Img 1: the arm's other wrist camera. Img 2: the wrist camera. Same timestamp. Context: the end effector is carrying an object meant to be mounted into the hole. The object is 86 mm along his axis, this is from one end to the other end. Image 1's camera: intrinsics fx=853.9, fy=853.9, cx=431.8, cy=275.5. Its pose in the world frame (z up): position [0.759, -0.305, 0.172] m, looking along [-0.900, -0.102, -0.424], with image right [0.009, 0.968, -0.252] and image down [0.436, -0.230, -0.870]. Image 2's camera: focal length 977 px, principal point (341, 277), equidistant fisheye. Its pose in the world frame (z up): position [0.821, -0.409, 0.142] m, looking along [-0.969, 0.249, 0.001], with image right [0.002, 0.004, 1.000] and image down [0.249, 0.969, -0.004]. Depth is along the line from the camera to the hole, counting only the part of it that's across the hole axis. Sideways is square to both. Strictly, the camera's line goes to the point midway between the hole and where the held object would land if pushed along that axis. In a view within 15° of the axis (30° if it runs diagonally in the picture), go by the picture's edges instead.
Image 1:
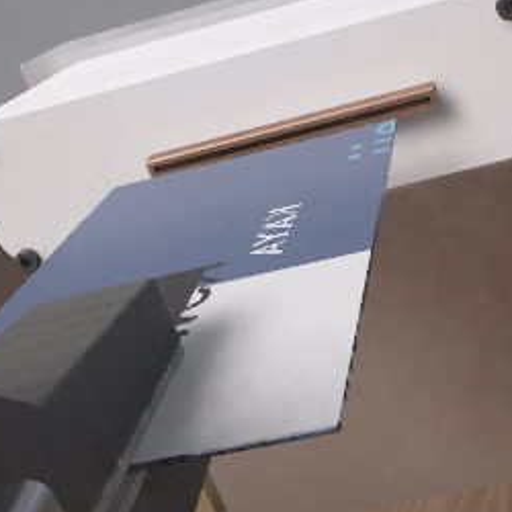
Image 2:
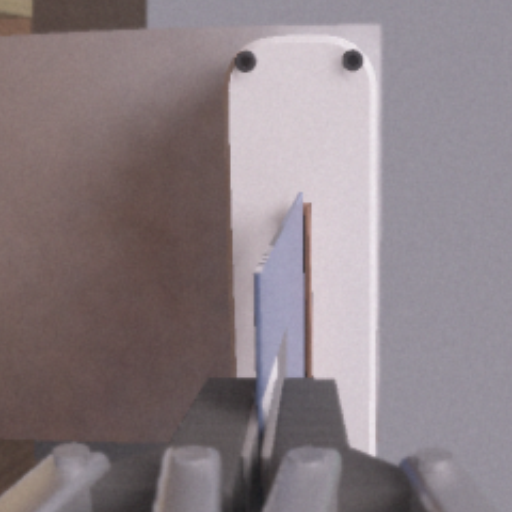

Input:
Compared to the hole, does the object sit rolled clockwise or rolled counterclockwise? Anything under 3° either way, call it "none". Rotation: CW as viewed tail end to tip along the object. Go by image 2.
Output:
none
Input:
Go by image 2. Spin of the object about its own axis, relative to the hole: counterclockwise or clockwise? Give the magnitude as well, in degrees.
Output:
0°
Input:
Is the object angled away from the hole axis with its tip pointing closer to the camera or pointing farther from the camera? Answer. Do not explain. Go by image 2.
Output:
Farther
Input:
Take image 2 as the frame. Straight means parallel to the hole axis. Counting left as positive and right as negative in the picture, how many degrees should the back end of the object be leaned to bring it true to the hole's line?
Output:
-2°
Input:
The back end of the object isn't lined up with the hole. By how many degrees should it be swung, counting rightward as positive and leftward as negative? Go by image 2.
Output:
+2°
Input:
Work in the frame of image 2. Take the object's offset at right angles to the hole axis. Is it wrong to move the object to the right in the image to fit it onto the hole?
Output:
No
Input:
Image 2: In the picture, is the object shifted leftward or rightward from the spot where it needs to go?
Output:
It's shifted leftward.
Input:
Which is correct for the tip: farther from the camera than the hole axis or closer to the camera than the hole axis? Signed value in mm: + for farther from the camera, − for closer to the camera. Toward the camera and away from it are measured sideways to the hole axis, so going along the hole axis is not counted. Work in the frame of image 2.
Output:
-6
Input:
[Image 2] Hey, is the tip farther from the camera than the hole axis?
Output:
No
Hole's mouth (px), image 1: (289, 135)
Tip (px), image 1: (252, 156)
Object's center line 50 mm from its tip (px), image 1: (170, 291)
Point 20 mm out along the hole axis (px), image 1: (272, 170)
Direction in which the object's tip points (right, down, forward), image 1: [0.02, -0.47, 0.88]
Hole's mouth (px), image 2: (303, 326)
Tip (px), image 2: (301, 311)
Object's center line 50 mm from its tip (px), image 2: (282, 382)
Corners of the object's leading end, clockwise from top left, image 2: (298, 198), (303, 198), (304, 419), (301, 419)
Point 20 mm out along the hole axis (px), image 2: (300, 354)
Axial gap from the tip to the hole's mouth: 8 mm
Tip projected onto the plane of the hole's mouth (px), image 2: (303, 302)
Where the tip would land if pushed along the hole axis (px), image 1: (259, 142)
